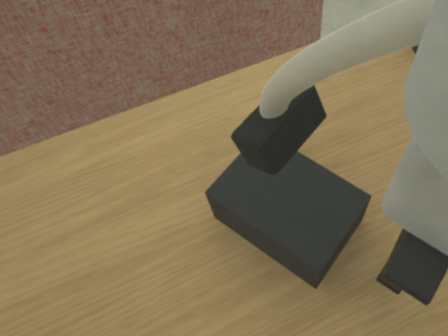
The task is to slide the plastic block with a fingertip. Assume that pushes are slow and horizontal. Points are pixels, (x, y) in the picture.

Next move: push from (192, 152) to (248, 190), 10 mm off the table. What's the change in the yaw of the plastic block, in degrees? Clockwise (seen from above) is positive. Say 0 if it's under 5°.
0
